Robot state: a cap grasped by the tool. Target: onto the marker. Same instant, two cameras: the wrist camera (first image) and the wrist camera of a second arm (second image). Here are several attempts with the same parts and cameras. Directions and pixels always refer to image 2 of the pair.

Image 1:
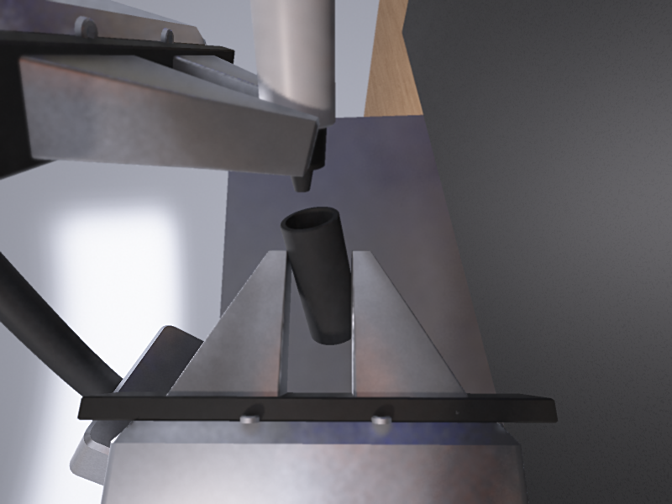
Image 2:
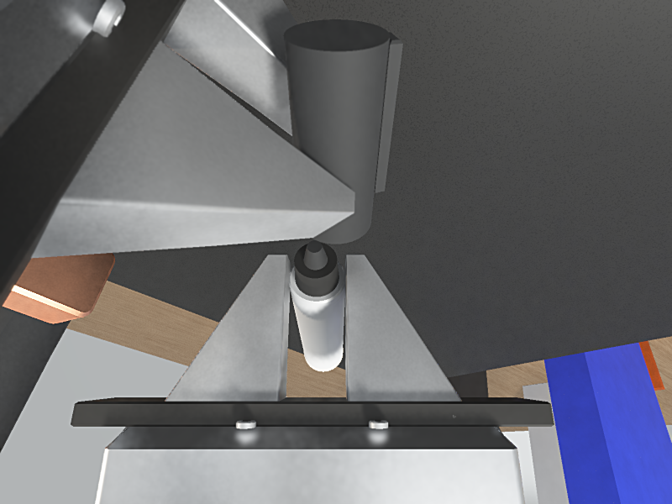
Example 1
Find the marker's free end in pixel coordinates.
(314, 246)
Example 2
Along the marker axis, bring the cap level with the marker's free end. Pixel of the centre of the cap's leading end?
(335, 244)

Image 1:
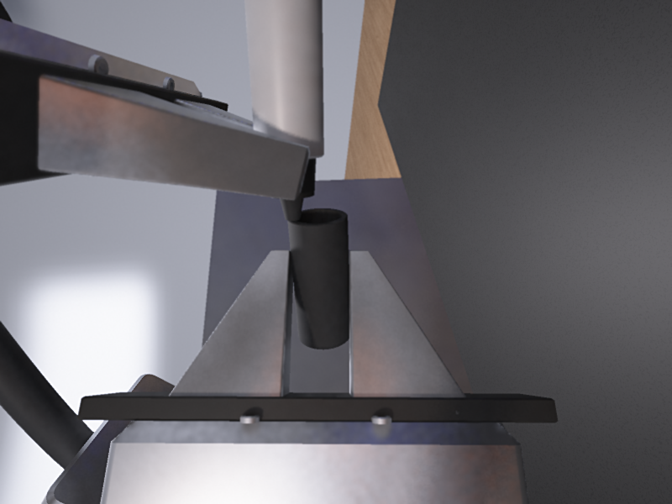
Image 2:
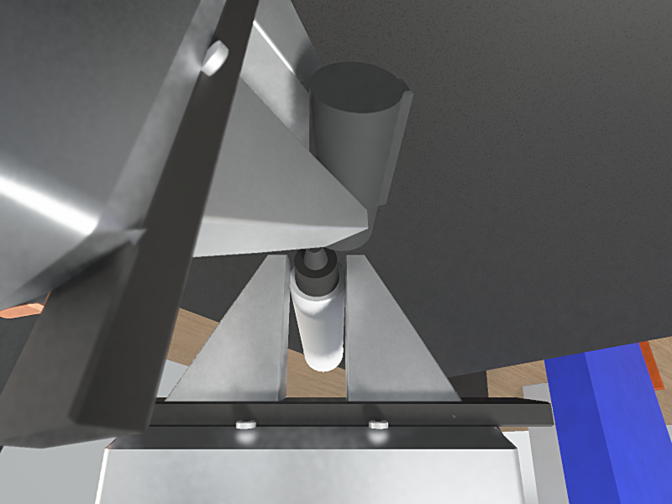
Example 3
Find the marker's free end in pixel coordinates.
(314, 246)
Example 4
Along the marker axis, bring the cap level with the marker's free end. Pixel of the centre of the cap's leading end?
(340, 227)

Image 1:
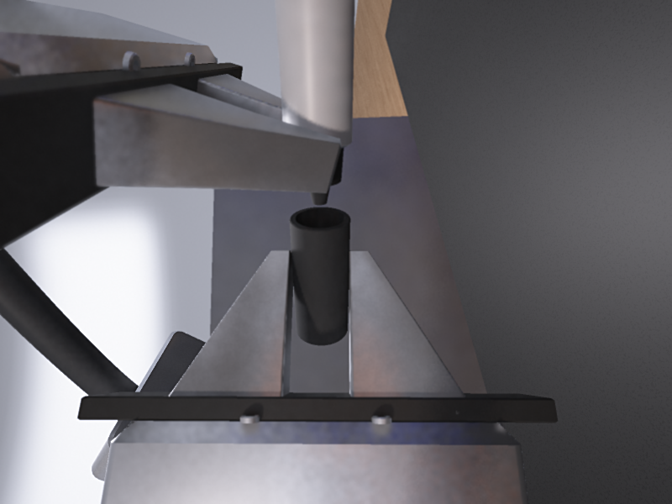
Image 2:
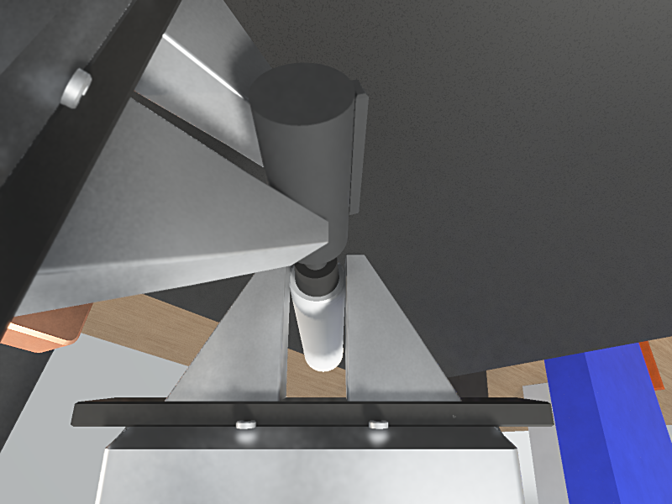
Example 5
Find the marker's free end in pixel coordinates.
(314, 246)
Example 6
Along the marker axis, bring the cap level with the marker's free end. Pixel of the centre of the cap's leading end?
(314, 246)
